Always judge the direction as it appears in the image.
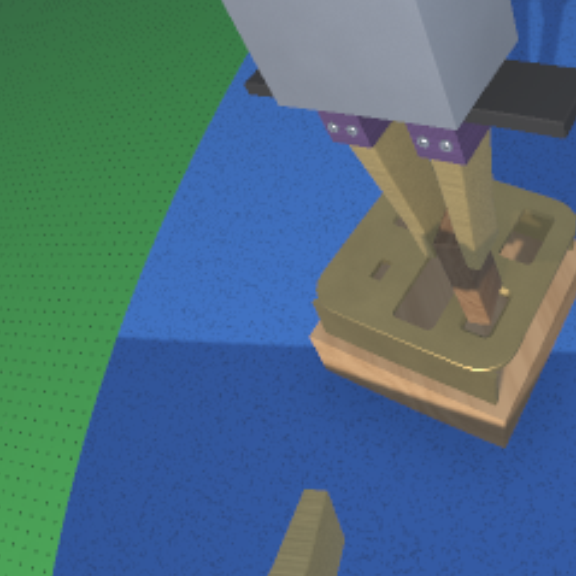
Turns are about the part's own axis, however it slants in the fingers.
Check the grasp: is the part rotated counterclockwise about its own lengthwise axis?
yes
